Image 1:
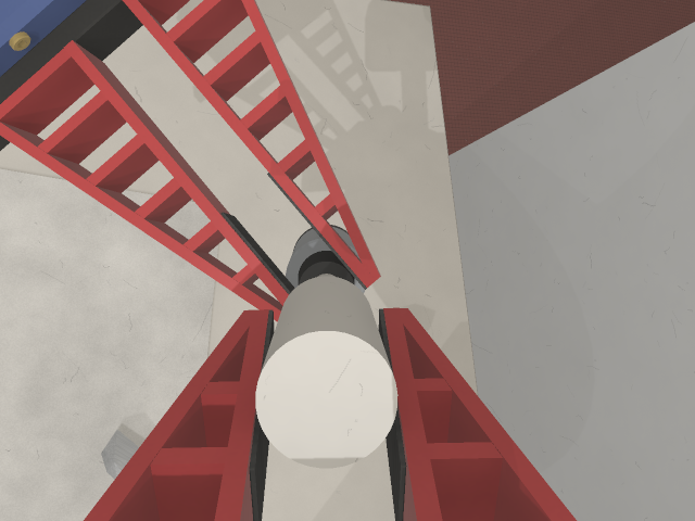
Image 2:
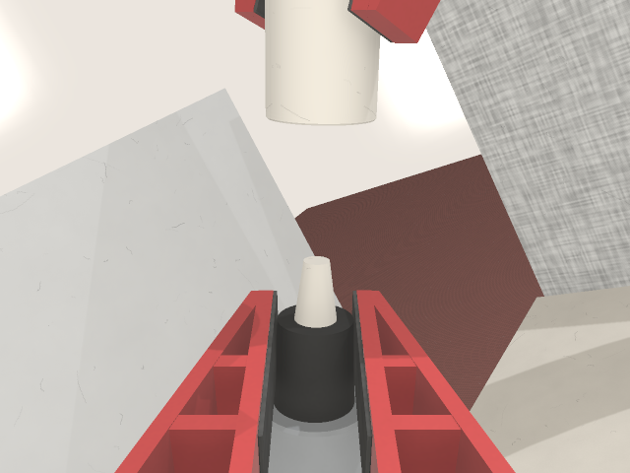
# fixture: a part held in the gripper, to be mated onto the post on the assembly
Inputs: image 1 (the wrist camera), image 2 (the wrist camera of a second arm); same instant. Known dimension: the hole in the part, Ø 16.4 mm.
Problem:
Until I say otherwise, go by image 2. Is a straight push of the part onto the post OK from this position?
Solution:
Yes. It's lined up and straight, so push it straight on.
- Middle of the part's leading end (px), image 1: (326, 321)
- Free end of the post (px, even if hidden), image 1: (326, 297)
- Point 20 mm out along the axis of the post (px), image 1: (326, 314)
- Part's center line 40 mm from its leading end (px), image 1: (326, 382)
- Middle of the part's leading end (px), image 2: (320, 118)
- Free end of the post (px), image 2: (316, 260)
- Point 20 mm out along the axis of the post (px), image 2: (318, 147)
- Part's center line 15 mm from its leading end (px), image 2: (322, 22)
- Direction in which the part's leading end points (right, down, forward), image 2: [-0.02, 0.95, 0.30]
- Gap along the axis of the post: 24.8 mm
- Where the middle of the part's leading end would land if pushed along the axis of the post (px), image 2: (318, 259)
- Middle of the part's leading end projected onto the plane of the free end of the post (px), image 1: (326, 298)
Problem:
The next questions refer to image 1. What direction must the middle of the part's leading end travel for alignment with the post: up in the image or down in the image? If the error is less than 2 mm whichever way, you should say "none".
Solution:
none
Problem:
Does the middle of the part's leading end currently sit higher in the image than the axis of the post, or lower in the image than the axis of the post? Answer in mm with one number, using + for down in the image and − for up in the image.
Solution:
0.4
